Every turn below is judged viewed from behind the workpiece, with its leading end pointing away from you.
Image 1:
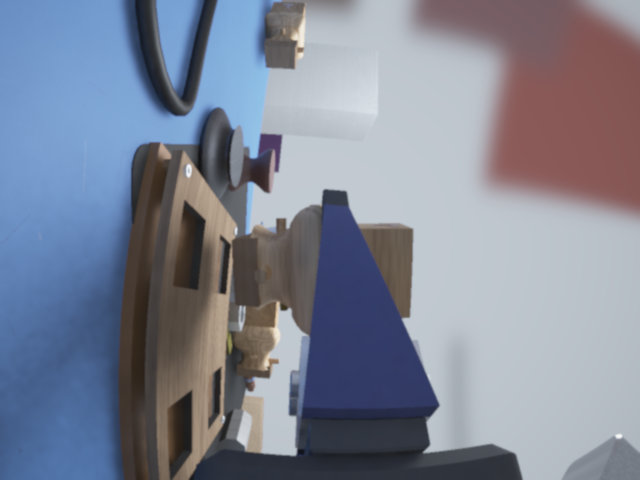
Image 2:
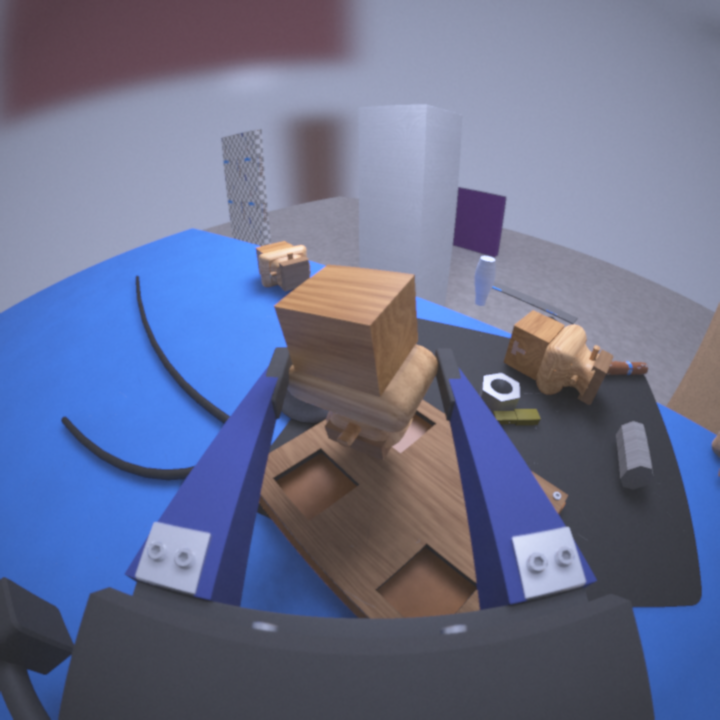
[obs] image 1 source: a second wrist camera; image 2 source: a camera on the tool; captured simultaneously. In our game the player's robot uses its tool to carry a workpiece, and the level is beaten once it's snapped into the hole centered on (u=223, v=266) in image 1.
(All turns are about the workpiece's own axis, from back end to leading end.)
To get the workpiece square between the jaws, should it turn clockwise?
No
